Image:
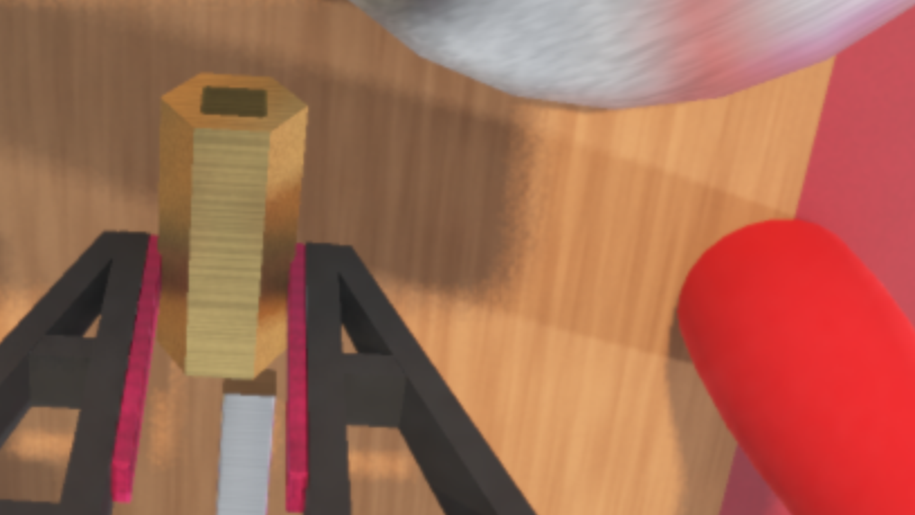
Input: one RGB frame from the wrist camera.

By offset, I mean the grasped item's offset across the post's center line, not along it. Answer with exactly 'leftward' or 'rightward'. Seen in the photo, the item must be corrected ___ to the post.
rightward
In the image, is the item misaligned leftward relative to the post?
Yes
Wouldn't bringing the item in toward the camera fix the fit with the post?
No
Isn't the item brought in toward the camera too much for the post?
Yes
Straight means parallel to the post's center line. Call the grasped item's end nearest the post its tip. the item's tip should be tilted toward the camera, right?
yes
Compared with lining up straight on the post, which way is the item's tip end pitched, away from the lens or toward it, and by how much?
Away from the lens, 5°
